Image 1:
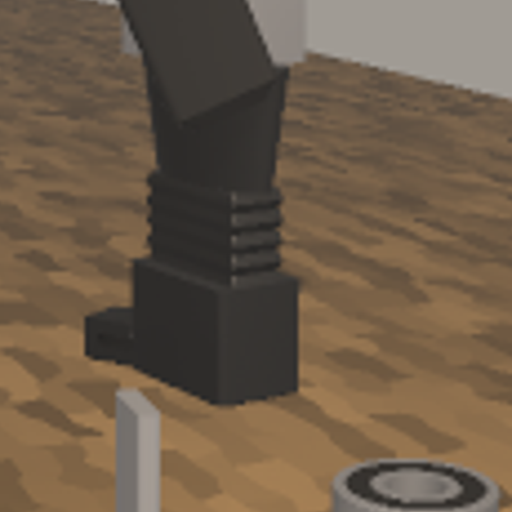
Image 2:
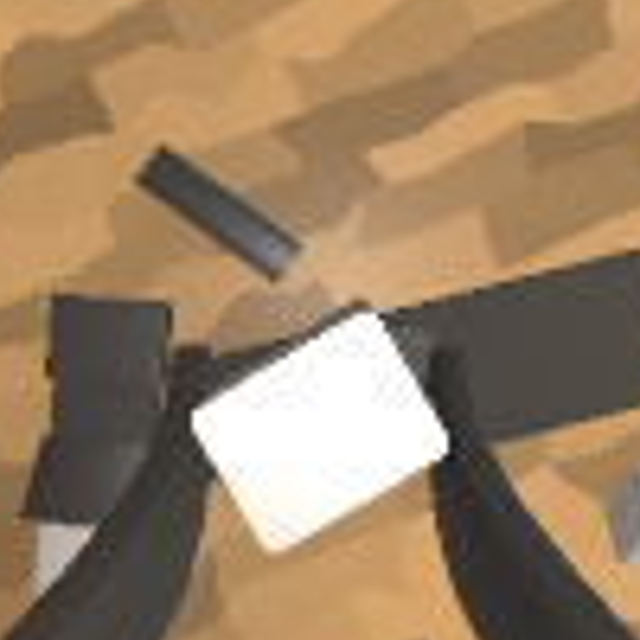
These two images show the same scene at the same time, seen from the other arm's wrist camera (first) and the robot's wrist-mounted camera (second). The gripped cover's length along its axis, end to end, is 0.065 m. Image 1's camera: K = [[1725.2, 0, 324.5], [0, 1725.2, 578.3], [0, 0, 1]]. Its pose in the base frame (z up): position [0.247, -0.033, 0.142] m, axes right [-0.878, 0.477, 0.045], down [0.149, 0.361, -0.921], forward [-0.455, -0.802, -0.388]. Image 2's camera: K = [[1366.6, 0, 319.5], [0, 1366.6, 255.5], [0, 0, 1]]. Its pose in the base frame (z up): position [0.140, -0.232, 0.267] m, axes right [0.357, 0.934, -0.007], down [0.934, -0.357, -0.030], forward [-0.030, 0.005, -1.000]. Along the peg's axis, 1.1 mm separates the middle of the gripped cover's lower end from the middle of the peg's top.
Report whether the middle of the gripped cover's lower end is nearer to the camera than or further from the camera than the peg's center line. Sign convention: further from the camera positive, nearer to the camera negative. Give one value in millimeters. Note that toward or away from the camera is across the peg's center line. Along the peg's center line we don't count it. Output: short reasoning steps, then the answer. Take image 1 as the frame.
Leading end at (214, 381), peg at (137, 402)
Gap along the axis ≈ 1.1 mm
Pushed straight on, it lands at (213, 389)
Its miss has a component of 14.8 px further from the camera
Scale that way ≈ 2.2 px/mm
Offset = 14.8 / 2.2 = 6.7 mm
Answer: 6.7
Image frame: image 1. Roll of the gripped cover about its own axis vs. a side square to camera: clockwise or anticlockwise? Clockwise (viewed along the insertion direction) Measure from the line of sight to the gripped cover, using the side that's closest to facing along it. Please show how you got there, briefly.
Across its leading end, its midline runs from (174, 389) to (252, 373)
Square to the camera, that would run from (166, 381) to (261, 381)
So it's rolled about 35° anticlockwise
Answer: anticlockwise
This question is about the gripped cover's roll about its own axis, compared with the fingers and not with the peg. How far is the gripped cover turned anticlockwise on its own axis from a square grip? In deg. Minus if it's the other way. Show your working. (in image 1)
Across its leading end, its midline runs from (174, 389) to (252, 373)
Square in the fingers, that would run from (166, 382) to (261, 380)
So it's rolled about 31° anticlockwise
Answer: 31
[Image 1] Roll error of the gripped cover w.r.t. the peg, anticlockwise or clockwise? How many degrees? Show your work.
Across its leading end, its midline runs from (174, 389) to (252, 373)
Matched to the peg, that would run from (168, 385) to (259, 377)
So it's rolled about 16° anticlockwise
Answer: anticlockwise, 16°
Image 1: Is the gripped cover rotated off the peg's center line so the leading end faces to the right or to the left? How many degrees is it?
right, 1°
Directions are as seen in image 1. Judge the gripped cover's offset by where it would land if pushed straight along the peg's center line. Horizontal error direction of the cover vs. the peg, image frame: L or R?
R
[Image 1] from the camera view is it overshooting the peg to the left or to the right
to the right
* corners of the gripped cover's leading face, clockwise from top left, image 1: (130, 369), (208, 355), (300, 393), (220, 410)
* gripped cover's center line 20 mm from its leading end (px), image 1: (213, 233)
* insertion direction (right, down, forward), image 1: [-0.05, 0.92, 0.39]
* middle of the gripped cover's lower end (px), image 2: (319, 374)
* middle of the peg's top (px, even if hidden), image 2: (363, 449)
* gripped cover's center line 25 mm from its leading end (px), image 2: (319, 391)
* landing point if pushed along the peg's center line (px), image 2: (319, 374)
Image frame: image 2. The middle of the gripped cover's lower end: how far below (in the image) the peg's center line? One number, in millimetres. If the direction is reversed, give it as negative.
-10.5
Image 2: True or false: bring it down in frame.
True
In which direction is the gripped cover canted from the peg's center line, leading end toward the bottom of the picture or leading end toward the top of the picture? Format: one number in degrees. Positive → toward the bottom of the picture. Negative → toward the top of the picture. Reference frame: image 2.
-1
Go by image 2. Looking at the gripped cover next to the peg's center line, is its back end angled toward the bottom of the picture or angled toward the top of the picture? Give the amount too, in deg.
down, 1°
